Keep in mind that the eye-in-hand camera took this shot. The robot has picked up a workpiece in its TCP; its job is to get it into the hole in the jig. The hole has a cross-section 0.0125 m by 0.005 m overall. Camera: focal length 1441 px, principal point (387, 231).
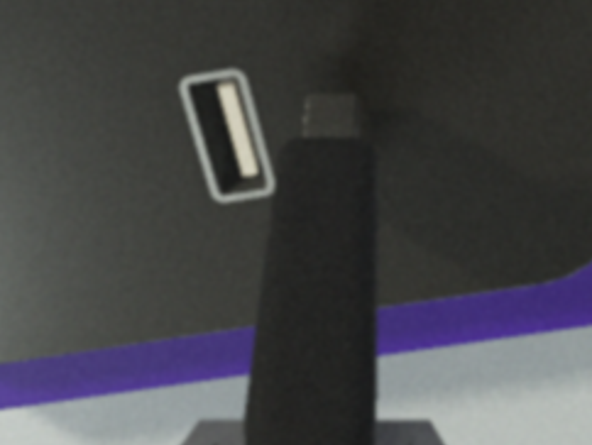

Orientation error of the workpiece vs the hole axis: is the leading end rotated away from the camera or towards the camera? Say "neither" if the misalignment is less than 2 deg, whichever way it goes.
neither

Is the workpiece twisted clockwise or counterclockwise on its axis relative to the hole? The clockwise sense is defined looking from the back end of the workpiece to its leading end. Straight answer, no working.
Clockwise

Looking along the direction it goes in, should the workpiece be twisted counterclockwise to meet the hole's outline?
Yes.

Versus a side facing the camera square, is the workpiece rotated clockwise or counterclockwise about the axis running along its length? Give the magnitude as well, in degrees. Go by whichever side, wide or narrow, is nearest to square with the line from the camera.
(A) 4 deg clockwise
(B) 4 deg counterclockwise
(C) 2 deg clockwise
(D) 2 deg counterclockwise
B

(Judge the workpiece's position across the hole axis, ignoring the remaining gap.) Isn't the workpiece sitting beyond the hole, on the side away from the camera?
No

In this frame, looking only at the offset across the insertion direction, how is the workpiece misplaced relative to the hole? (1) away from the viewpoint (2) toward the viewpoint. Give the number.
2
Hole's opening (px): (228, 137)
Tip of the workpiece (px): (333, 152)
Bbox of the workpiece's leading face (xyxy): [307, 93, 359, 208]
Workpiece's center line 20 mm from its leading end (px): (325, 275)
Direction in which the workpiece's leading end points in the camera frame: [0.00, -0.54, 0.84]
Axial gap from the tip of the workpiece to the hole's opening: 0.004 m
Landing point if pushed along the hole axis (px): (335, 129)
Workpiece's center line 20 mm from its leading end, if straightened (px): (323, 278)
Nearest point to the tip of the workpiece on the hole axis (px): (223, 159)
